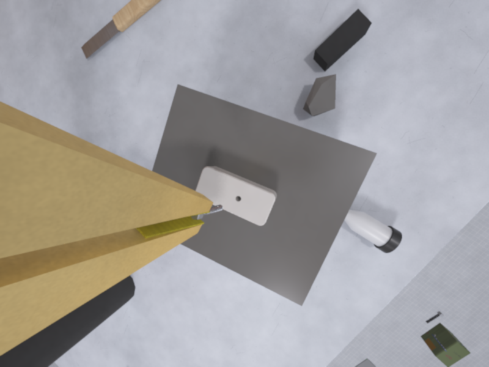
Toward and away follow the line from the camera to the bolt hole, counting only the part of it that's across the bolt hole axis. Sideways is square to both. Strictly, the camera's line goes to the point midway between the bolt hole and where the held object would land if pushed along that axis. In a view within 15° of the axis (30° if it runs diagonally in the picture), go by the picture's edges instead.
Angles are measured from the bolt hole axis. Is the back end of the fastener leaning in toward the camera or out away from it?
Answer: away

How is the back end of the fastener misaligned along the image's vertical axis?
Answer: Tilted up

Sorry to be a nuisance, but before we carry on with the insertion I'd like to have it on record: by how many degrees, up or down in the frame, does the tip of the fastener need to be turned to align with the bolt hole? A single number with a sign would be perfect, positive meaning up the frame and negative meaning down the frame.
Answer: +10.0°

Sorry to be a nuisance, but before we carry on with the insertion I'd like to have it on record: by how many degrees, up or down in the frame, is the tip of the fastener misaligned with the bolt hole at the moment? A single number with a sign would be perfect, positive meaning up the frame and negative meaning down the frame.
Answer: -10.0°

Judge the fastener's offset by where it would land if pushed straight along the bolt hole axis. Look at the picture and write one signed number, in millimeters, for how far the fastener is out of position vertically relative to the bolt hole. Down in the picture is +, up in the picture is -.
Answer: -1 mm

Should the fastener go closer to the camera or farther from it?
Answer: Closer
